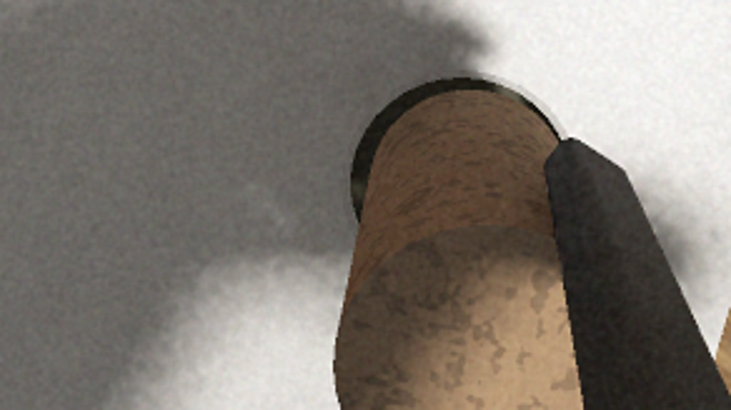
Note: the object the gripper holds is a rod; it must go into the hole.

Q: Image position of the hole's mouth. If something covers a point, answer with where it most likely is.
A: (460, 188)
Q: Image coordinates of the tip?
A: (469, 188)
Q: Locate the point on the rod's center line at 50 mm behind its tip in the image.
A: (480, 305)
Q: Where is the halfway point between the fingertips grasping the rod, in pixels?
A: (488, 292)
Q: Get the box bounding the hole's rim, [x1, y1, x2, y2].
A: [349, 78, 570, 291]
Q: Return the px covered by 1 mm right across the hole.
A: 6.1
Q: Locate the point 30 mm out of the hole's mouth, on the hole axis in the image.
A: (466, 249)
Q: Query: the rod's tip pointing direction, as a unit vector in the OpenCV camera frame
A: [-0.01, -0.32, 0.95]
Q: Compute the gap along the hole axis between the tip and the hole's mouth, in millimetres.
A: 6.2 mm
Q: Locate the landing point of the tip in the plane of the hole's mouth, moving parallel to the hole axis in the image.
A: (467, 177)
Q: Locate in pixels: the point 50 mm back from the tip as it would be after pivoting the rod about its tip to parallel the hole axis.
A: (482, 308)
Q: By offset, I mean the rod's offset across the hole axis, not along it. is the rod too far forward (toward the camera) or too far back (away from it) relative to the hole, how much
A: too far forward, 1.7 mm
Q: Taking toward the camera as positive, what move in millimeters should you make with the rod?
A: -1.7 mm
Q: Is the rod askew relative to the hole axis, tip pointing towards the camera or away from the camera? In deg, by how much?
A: 0 degrees
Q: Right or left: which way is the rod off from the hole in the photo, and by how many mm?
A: Right, 1.3 mm
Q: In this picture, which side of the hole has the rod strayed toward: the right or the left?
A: It has strayed toward the right.
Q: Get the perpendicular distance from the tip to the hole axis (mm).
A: 2.2 mm
